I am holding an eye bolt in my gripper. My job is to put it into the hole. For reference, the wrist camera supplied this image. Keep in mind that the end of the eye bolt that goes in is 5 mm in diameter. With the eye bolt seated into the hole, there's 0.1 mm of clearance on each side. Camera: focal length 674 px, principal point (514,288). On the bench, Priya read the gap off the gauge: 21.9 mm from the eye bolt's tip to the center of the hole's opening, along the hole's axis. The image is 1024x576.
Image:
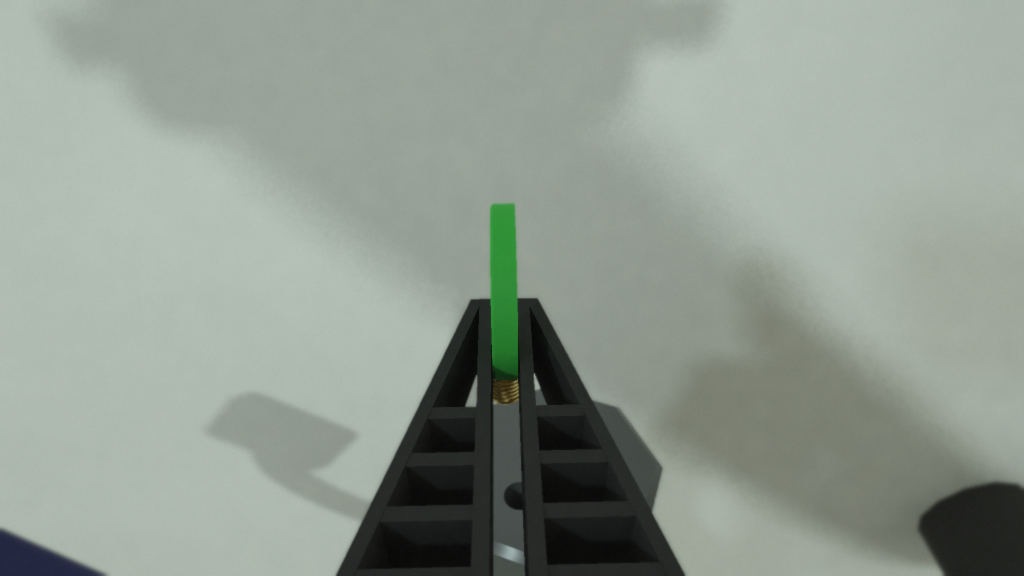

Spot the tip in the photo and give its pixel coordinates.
(505,392)
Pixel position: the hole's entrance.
(519,495)
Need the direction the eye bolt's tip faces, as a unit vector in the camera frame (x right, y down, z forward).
[0.00, 0.76, 0.64]
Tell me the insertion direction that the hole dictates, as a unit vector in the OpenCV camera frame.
[0.00, 0.76, 0.64]
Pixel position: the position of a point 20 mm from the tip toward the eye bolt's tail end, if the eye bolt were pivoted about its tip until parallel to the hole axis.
(503,287)
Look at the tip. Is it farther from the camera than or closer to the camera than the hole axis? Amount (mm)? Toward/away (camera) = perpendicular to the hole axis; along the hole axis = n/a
3 mm farther
